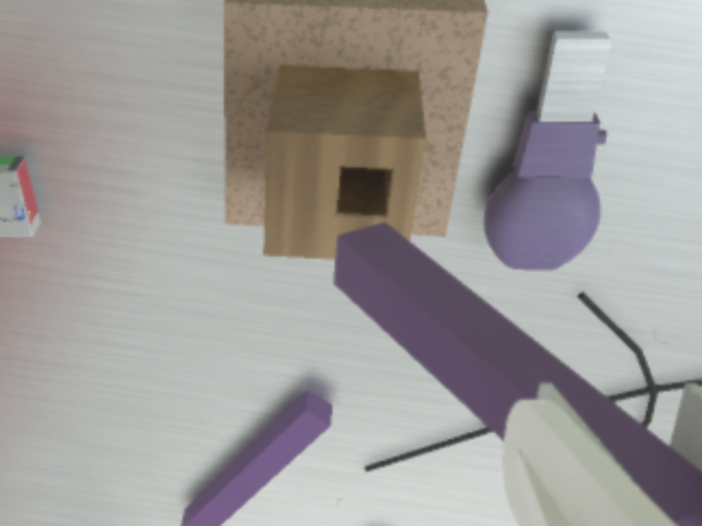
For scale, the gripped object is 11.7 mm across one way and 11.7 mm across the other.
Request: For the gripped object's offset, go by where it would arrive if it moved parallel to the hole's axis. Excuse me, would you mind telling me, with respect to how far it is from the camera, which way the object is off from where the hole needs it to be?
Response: Too near the camera
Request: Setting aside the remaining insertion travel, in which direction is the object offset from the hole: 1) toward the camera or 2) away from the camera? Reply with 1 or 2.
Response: 1
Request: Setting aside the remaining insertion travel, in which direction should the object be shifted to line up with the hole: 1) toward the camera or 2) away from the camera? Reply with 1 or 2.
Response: 2
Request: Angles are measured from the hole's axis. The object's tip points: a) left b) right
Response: a
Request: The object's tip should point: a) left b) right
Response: b
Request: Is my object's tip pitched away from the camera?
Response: No.
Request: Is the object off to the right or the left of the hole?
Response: It's off to the left.
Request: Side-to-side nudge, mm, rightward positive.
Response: 1 mm
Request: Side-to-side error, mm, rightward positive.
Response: -1 mm
